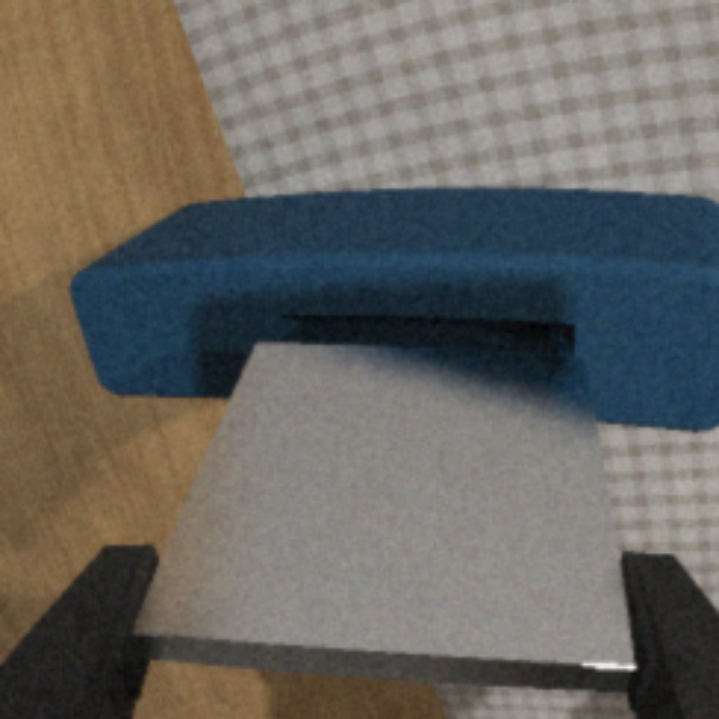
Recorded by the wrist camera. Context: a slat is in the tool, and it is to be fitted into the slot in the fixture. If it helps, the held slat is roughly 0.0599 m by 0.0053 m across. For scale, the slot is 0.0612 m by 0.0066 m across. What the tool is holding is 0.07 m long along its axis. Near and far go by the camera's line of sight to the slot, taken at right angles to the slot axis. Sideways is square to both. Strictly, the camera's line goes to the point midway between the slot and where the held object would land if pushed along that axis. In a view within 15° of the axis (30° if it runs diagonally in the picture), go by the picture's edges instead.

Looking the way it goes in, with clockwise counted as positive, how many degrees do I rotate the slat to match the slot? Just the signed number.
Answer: -7
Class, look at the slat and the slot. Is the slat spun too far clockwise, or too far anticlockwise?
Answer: clockwise
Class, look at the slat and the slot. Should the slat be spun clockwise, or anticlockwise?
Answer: anticlockwise
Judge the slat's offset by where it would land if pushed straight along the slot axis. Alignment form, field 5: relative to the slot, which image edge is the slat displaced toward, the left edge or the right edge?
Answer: Right edge
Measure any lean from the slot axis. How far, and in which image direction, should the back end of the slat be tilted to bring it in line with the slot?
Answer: 12° to the left
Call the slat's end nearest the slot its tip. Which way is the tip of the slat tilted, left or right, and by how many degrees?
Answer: Left, 12 degrees
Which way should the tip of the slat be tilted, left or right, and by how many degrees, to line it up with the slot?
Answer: Right, 12 degrees
